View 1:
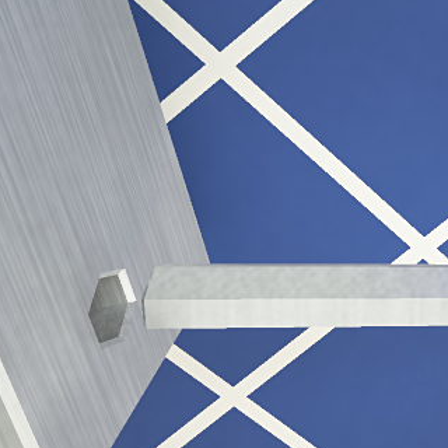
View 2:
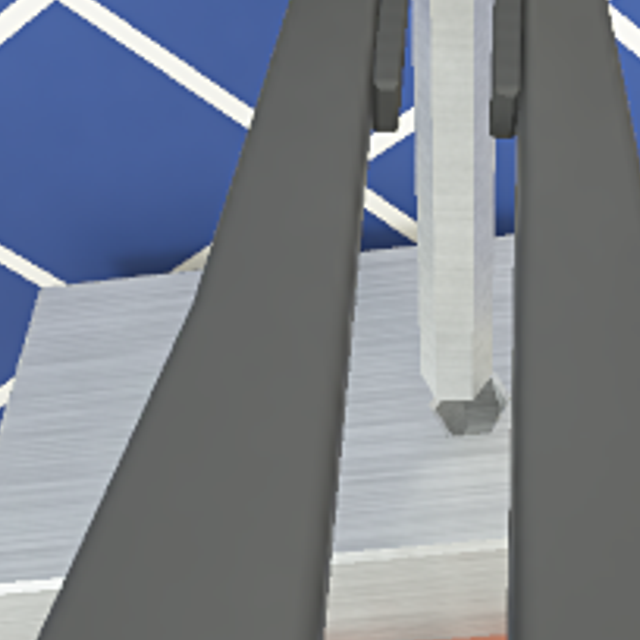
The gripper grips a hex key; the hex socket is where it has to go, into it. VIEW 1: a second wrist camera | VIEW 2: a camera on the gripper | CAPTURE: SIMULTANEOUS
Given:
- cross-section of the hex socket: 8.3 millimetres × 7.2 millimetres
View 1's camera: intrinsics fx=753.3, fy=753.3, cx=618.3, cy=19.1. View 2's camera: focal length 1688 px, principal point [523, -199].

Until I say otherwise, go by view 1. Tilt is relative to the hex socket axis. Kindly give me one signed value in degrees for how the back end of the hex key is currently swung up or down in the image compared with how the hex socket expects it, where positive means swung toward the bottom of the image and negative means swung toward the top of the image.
+9°
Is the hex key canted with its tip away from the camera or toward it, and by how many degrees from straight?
Tip toward the camera, 7°
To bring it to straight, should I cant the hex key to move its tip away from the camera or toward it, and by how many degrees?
Tip away from the camera, 7°
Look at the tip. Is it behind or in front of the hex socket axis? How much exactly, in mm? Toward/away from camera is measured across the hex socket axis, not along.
In front, 0.2 mm
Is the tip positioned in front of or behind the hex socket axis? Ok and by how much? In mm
In front, 0.2 mm
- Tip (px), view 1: [153, 295]
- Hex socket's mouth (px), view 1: [113, 307]
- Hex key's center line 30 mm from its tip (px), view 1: [415, 294]
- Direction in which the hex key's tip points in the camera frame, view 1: [-0.98, -0.06, -0.17]
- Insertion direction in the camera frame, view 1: [-0.99, 0.13, -0.10]
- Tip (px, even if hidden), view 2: [456, 376]
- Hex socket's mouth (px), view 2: [470, 402]
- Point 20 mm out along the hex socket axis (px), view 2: [433, 289]
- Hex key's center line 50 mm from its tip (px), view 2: [454, 45]
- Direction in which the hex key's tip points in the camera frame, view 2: [-0.02, 0.81, 0.58]
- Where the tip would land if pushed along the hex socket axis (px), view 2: [464, 400]
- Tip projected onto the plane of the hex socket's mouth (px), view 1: [112, 301]
